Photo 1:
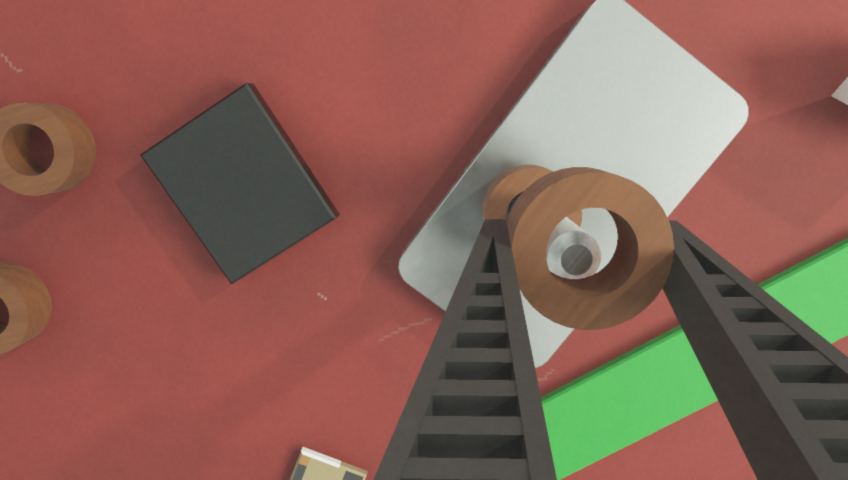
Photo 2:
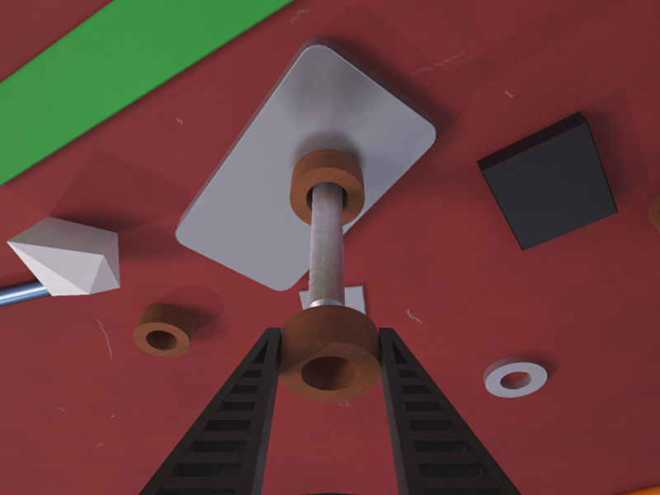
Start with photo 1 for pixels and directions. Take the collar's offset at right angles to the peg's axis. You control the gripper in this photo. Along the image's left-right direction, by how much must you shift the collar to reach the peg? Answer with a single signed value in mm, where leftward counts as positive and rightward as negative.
-1 mm

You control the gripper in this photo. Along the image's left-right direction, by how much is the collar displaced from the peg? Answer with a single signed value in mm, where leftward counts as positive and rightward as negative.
+1 mm

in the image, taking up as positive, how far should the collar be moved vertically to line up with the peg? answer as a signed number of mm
-4 mm
